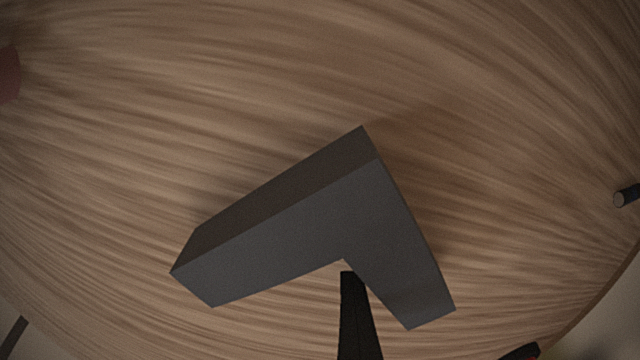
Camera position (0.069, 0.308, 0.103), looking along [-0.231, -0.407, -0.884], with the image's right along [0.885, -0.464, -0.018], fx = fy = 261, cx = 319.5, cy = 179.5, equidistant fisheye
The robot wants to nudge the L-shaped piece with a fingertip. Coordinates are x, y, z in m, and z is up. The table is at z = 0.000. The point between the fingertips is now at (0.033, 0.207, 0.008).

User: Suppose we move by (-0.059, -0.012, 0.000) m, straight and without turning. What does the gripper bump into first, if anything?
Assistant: Nothing

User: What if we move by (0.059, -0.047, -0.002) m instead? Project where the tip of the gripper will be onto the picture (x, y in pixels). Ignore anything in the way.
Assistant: (462, 278)

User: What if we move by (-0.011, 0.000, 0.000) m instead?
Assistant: (332, 280)

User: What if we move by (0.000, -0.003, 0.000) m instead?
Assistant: (352, 277)
